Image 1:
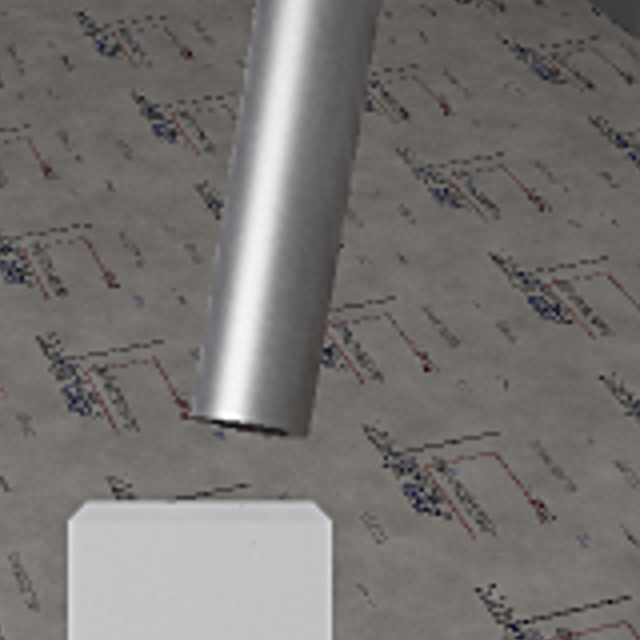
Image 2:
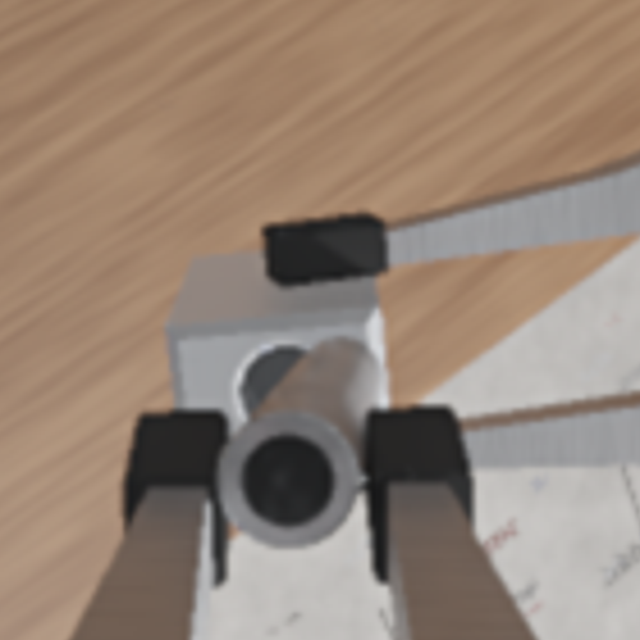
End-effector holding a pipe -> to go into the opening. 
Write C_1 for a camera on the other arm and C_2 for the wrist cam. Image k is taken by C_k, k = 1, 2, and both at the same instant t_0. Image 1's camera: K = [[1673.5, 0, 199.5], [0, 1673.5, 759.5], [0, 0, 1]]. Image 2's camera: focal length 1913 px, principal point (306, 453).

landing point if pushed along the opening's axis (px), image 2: (340, 367)
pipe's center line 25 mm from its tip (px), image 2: (333, 393)
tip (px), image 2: (340, 379)
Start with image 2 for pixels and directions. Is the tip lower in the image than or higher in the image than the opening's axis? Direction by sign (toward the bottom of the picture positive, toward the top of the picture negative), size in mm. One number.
-4
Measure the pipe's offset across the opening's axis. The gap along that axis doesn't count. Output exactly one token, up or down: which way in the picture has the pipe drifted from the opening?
up
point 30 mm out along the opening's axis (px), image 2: (282, 444)
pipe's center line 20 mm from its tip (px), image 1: (279, 242)
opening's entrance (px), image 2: (287, 393)
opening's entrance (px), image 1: (216, 502)
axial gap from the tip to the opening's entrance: 8 mm
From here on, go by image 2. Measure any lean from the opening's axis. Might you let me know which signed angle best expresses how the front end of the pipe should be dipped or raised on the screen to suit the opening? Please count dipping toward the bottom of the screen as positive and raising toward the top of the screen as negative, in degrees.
-9.0°
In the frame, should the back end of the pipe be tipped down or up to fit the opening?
down
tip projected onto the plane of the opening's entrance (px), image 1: (248, 501)
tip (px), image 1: (249, 427)
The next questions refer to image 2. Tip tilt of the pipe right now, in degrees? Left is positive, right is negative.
-2.7°
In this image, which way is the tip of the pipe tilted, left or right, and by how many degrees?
Right, 2.7 degrees
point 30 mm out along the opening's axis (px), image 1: (217, 233)
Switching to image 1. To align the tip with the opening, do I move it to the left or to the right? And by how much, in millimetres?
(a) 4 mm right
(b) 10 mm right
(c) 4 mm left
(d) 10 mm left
c
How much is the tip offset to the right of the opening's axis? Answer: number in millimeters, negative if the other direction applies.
4
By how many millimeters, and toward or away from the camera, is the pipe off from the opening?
9 mm toward the camera.
